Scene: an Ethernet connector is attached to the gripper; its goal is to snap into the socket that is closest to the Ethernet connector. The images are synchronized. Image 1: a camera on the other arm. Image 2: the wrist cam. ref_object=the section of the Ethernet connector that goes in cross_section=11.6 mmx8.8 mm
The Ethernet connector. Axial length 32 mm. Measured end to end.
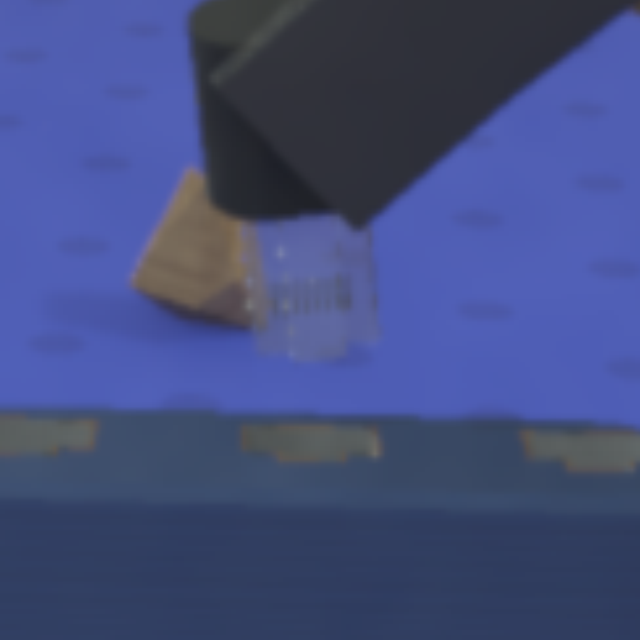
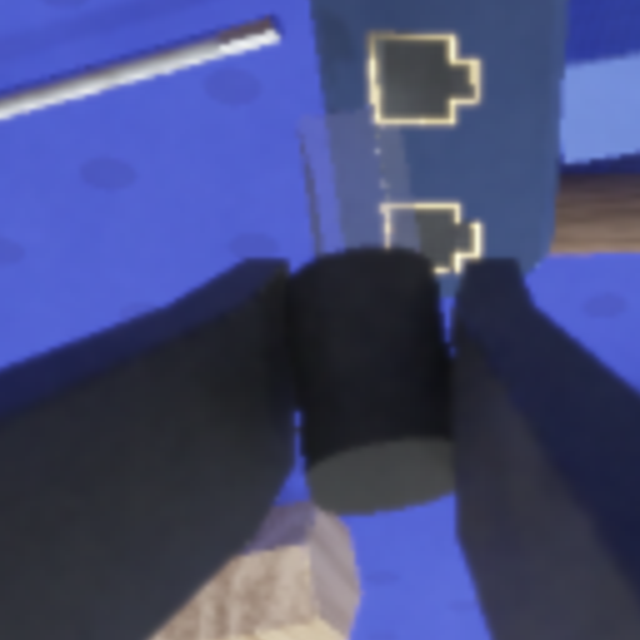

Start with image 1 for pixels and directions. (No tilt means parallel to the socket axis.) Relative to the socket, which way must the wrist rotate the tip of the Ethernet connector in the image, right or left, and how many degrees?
Left, 7 degrees

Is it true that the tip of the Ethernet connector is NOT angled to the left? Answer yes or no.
yes

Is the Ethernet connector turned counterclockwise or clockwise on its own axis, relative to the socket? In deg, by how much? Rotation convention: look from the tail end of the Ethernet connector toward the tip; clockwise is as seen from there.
counterclockwise, 3°

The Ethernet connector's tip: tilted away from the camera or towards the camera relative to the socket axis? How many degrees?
away, 12°

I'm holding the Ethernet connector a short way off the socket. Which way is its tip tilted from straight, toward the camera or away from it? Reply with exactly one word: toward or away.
away

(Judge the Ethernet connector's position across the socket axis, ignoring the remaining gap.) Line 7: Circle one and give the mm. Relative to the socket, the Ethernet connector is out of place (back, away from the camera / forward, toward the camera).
Back, away from the camera, 6.0 mm

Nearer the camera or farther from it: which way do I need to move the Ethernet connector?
Nearer the camera.
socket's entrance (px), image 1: [309, 439]
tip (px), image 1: [315, 333]
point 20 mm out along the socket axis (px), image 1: [319, 230]
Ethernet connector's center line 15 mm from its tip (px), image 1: [301, 188]
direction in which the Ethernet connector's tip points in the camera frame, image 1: [0.12, 0.81, 0.57]
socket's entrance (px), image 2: [413, 79]
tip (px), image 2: [341, 144]
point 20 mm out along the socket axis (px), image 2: [400, 251]
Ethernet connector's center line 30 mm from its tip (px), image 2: [386, 453]
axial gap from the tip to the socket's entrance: 8.4 mm
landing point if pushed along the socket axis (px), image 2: [349, 75]
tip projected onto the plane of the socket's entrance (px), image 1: [311, 419]
